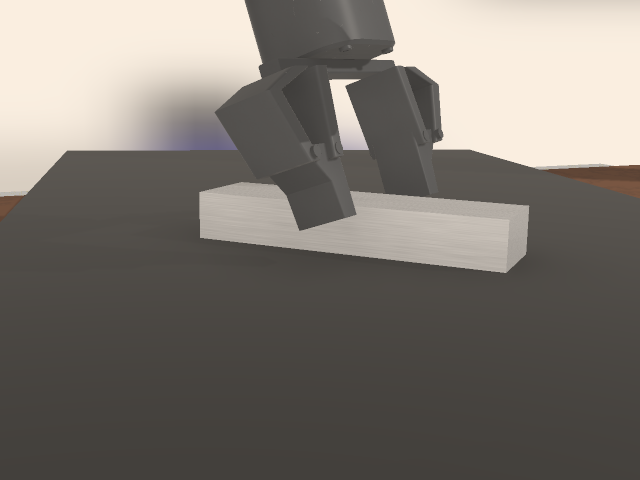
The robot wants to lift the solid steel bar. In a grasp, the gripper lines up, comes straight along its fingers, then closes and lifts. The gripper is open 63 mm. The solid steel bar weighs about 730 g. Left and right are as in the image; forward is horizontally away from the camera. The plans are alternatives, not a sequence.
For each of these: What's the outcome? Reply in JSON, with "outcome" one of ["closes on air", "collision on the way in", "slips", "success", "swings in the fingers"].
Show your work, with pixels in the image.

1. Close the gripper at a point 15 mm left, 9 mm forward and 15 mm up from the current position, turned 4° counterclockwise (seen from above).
Open fingertips: (299, 178) and (369, 163)
Their height above the table: 31 mm
Way in: clear.
Between the pads: nothing. They close 8 mm short of it.
Answer: {"outcome": "closes on air"}

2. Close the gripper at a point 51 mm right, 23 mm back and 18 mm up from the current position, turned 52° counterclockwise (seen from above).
Open fingertips: (472, 166) and (563, 187)
Their height above the table: 34 mm
Way in: clear.
Between the pads: nothing. They close 11 mm short of it.
Answer: {"outcome": "closes on air"}
